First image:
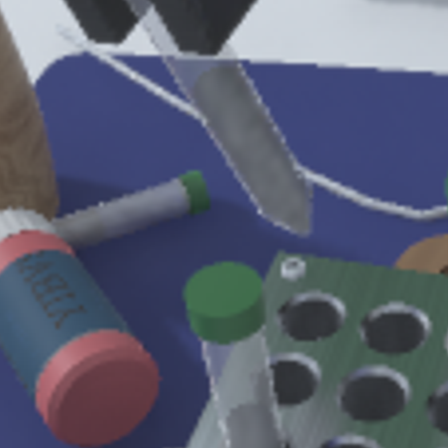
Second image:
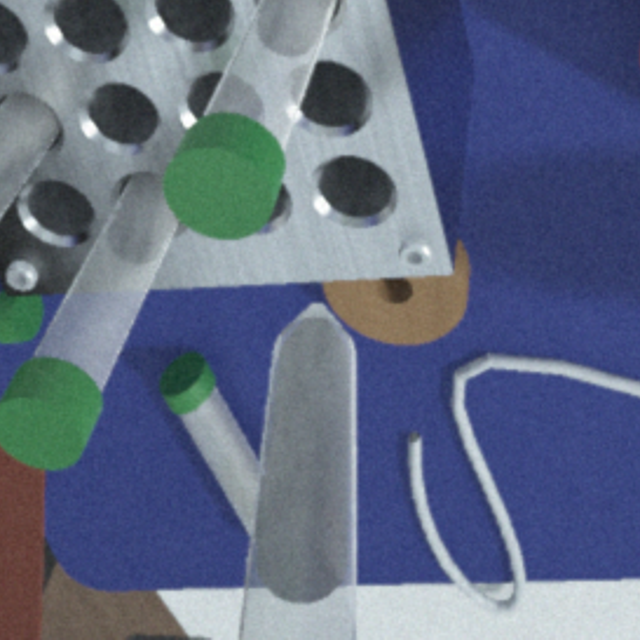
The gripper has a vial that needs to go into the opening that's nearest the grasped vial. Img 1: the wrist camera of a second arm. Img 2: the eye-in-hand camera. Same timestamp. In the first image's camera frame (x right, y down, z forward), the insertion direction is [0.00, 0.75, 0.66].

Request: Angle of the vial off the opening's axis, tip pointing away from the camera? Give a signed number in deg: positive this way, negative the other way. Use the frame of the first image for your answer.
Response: 7
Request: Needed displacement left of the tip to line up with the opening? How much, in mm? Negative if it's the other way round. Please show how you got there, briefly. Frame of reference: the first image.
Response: Tip at (304, 230), opening at (311, 316)
Gap along the axis ≈ 24.4 mm
Pushed straight in, it lands at (315, 317)
Its miss has a component of 4.6 px right
Scale that way ≈ 4.66 px/mm
Offset = 4.6 / 4.66 = 1.0 mm
Answer: 1.0
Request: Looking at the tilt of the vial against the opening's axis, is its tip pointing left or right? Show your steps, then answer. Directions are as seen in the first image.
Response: Tip at (304, 230)
30 mm back along its center line: (244, 131)
If it were straight, that would be at (290, 107)
The difference has a component of 48.1 px left
At about 5.45 px/mm, that's 48.1 / 5.45 = 8.8 mm
Its back end leans asin(8.8 / 30) = 17° that way, so its tip points right
Answer: right
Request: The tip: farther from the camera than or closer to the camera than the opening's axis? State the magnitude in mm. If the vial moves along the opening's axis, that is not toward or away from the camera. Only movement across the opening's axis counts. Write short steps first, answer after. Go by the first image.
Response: The first image: tip at (304, 230), opening at (311, 316)
The second image: tip at (316, 312), opening at (353, 192)
Let g be the gap along the axis, d the offset away from the first image's camera, and s the offset to the right in the first image
s ≈ 1.0 mm
In the first image it looks 17.1 mm out along the axis: 0.71 g + 0.7 d = 17.1
In the second image it looks -1.0 mm across the axis (right is positive): 0.72 d - 0.69 s = -1.0
Solving: g = 24.5 mm, d = -0.4 mm
Answer: 0.4 mm closer
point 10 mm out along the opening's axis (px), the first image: (306, 282)
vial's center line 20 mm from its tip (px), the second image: (311, 407)
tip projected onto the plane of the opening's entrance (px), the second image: (347, 192)
